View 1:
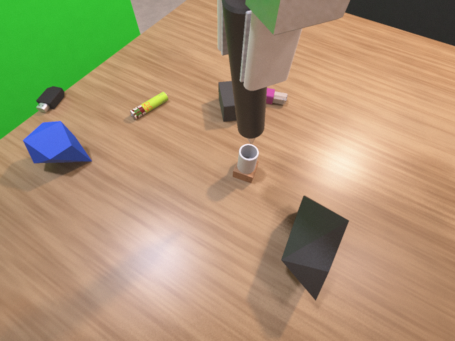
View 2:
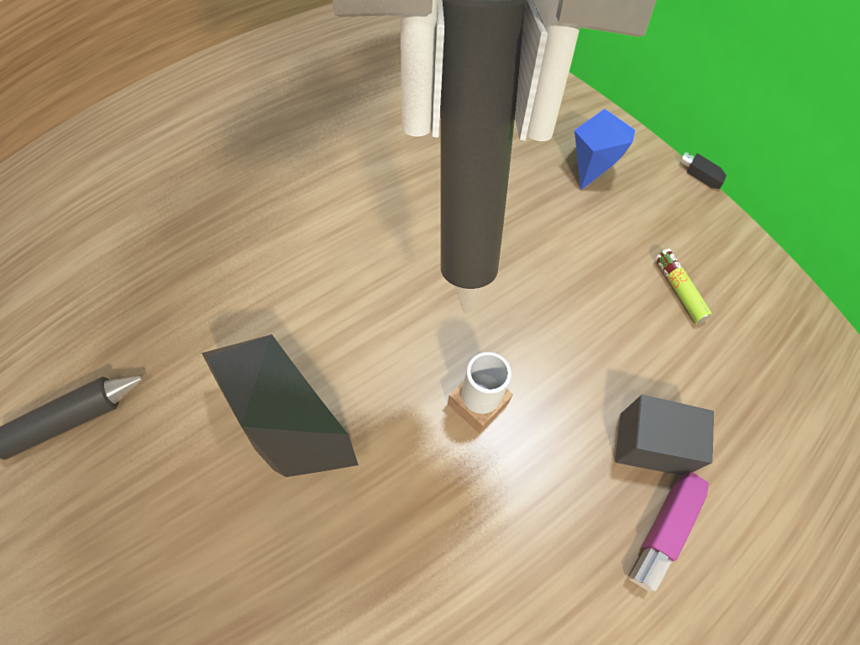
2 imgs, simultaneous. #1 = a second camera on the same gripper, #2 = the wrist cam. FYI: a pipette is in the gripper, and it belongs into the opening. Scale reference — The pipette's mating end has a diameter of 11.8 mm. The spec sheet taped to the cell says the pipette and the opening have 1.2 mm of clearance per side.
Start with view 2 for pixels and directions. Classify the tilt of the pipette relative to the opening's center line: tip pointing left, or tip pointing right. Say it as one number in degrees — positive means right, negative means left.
5
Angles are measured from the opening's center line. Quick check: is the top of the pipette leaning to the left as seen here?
Yes.
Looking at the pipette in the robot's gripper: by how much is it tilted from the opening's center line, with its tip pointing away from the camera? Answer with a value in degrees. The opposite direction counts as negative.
-9
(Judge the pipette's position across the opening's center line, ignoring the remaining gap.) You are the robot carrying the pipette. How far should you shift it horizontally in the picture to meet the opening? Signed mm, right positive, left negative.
+12.9 mm
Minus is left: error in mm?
-12.9 mm
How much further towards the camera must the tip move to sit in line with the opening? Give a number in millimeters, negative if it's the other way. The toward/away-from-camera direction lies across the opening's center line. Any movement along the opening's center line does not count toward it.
4.2
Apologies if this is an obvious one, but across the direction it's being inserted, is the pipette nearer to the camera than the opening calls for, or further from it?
further
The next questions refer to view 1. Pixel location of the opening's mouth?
(248, 151)
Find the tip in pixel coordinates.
(251, 142)
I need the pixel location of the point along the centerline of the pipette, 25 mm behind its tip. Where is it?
(250, 121)
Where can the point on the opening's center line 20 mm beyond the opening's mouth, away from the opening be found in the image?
(251, 137)
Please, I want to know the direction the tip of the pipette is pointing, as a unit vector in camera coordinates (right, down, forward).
[0.11, 0.39, 0.91]
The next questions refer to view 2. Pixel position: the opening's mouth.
(489, 371)
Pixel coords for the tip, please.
(466, 310)
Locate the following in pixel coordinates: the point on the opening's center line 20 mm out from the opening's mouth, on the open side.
(497, 348)
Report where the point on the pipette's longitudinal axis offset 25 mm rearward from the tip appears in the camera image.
(470, 253)
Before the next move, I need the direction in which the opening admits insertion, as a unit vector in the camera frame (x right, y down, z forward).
[-0.03, 0.49, 0.87]
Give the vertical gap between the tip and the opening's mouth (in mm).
31.8
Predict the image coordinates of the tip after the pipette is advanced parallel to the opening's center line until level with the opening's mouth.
(458, 353)
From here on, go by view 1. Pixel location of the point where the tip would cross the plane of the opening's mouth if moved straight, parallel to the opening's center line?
(246, 165)
